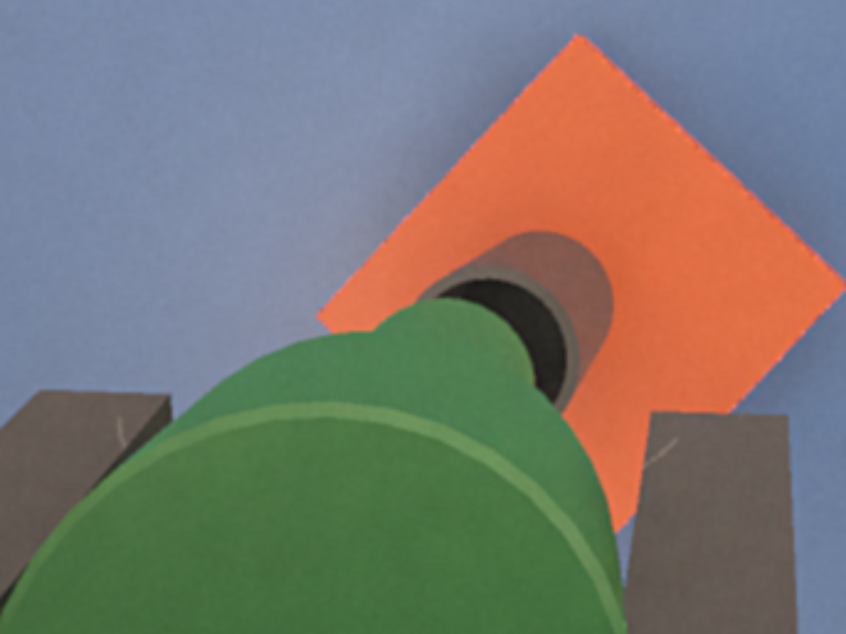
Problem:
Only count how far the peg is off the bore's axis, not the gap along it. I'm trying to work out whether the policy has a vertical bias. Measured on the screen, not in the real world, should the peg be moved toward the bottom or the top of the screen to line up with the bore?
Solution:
Bottom
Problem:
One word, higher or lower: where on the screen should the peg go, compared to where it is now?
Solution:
lower
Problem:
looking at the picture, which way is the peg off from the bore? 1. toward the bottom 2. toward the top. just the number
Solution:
2
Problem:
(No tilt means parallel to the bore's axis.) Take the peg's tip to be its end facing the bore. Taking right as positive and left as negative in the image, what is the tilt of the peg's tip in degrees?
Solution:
-8°
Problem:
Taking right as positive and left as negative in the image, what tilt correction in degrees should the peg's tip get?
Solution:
8°
